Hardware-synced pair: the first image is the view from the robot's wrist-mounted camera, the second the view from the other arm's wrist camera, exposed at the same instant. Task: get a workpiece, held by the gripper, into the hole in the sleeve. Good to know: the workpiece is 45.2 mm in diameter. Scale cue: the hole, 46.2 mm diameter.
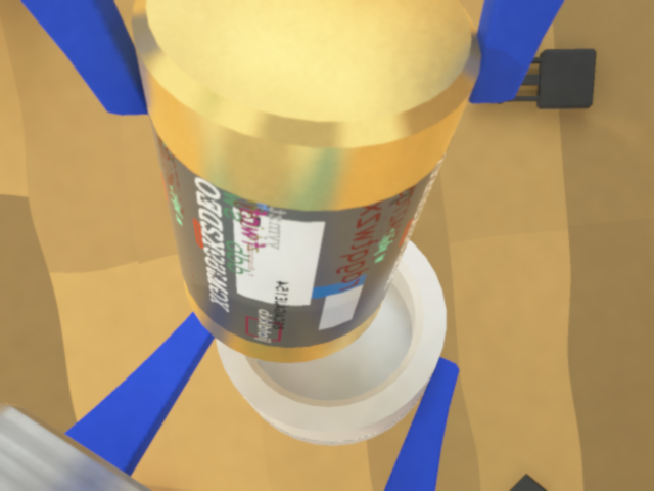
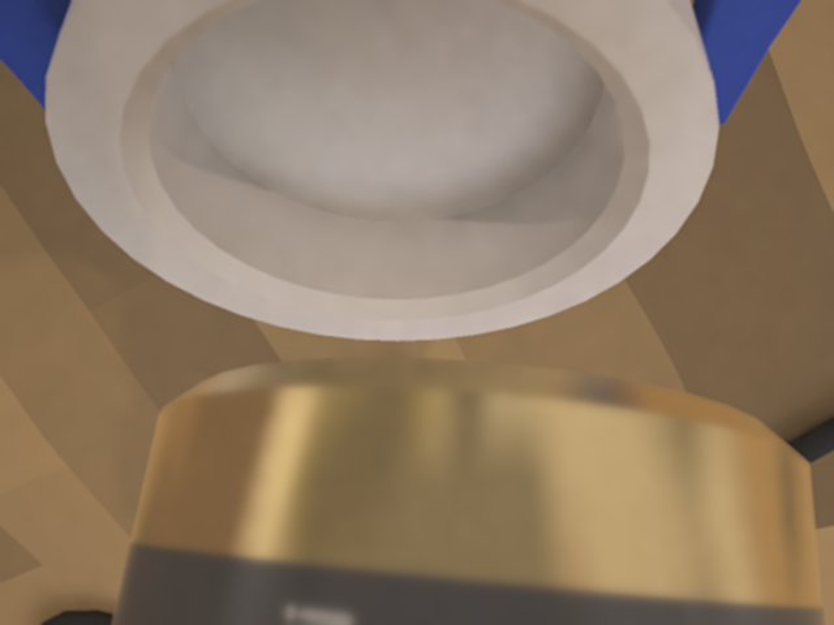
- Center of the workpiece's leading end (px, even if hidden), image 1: x=287, y=271
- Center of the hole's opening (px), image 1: x=329, y=311
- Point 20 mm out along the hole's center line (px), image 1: x=325, y=280
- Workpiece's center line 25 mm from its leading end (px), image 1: x=294, y=204
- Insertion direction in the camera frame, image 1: [0.04, 0.47, 0.88]
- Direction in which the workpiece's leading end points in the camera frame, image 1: [-0.13, 0.55, 0.82]
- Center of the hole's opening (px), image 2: x=390, y=200
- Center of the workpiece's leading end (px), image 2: x=474, y=433
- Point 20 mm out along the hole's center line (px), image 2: x=385, y=385
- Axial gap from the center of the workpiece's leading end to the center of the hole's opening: 25.8 mm
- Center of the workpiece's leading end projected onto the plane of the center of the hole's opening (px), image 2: x=463, y=173
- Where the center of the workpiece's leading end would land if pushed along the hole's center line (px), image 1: x=298, y=312
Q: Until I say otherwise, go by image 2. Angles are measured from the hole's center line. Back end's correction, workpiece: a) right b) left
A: a
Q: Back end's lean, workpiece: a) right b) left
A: b
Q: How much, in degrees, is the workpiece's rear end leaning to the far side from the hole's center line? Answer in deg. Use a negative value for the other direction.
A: 10
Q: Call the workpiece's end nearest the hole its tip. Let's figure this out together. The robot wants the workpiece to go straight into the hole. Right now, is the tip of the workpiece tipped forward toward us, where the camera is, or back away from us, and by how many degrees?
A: Forward toward us, 10 degrees.
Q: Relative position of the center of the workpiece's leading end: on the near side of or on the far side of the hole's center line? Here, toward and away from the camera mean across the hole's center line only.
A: Near side
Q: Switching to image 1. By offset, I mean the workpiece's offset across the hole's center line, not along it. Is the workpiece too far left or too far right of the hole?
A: left
